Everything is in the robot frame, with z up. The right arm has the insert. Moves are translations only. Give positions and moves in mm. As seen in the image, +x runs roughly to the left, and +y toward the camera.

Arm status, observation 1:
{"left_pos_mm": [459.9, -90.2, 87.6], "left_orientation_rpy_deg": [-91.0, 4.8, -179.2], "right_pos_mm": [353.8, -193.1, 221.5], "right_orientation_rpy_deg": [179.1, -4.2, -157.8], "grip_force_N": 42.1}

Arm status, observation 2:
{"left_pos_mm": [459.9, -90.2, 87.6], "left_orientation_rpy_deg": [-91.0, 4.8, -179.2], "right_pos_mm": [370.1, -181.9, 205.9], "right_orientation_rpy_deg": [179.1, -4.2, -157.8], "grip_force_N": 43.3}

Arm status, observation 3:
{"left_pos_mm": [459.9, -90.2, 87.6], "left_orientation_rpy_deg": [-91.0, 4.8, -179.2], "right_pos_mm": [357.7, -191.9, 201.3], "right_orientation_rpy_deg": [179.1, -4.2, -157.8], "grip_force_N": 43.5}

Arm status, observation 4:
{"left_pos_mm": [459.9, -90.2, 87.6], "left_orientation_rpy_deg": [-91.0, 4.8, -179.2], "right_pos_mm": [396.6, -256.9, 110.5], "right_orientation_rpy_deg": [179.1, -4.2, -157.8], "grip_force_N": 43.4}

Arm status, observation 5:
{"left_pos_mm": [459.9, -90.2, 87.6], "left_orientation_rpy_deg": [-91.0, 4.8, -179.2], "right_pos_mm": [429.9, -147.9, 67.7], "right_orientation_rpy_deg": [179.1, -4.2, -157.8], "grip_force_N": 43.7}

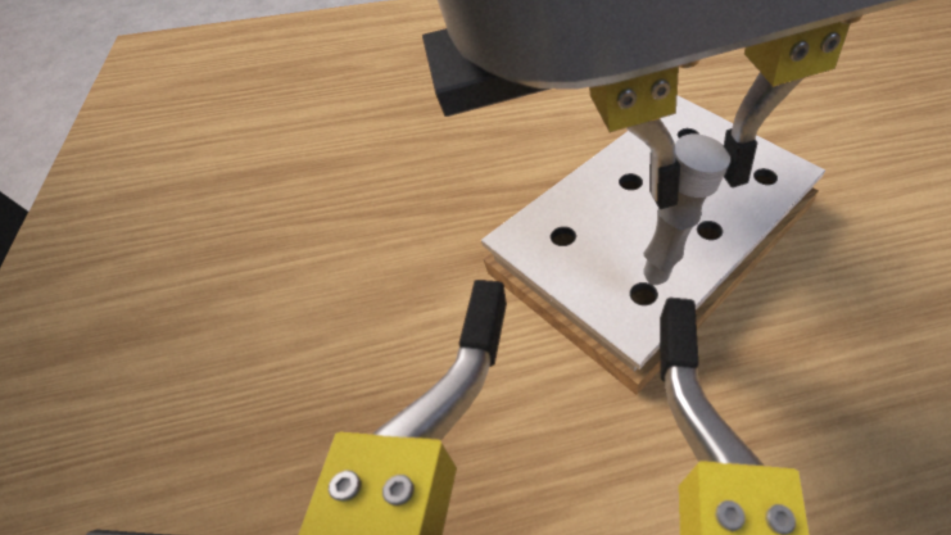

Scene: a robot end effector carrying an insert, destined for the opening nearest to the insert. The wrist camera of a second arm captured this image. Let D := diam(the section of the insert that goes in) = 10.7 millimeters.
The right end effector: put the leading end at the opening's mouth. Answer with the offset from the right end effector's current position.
[3.3, -3.5, -16.8]
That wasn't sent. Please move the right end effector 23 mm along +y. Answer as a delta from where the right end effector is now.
[0.0, 23.0, 0.0]
